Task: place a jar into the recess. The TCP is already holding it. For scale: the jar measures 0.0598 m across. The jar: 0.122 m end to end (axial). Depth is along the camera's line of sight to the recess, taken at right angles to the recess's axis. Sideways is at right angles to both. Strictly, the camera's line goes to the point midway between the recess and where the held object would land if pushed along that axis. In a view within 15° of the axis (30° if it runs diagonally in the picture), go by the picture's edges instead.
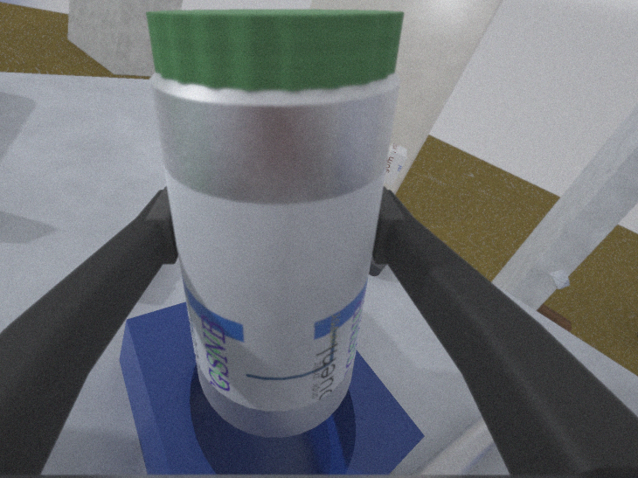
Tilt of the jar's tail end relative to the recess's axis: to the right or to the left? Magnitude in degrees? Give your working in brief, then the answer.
Bottom at (275, 350)
50 mm back along its center line: (275, 251)
If it were straight, that would be at (321, 256)
The difference has a component of 42.0 px to the left
At about 3.08 px/mm, that's 42.0 / 3.08 = 13.6 mm
Its tail end leans asin(13.6 / 50) = 16° that way, so its bottom points to the right
Final answer: 16° left
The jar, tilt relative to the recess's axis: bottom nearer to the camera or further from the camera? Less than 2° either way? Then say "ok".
further
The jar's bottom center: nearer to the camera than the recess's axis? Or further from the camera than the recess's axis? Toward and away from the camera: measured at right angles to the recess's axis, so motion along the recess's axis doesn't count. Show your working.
Bottom at (275, 350), recess at (275, 392)
Gap along the axis ≈ 18.1 mm
Pushed straight in, it lands at (261, 377)
Its miss has a component of 4.0 px further from the camera
Scale that way ≈ 2.33 px/mm
Offset = 4.0 / 2.33 = 1.7 mm
Final answer: further
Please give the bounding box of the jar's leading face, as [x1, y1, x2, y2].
[203, 294, 346, 433]
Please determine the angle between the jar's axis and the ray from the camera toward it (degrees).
34
